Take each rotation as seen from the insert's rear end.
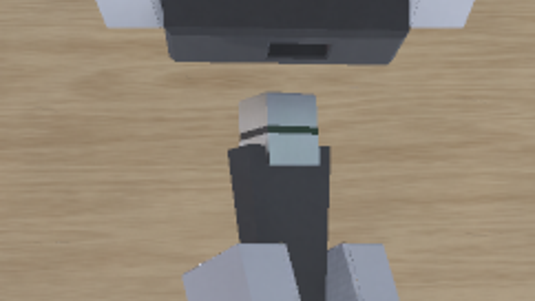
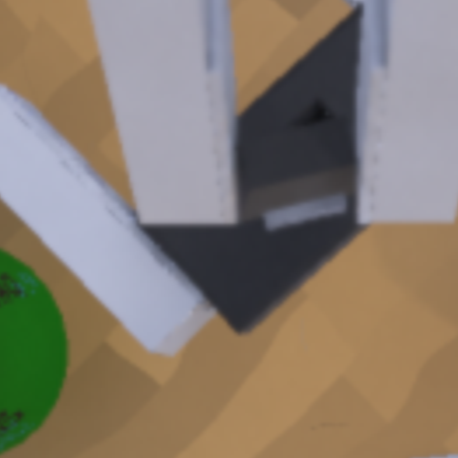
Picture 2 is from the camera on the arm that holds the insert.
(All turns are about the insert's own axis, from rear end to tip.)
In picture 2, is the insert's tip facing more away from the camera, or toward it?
away

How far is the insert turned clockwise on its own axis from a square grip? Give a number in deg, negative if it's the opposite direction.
-14

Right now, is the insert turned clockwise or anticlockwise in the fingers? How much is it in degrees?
anticlockwise, 14 degrees
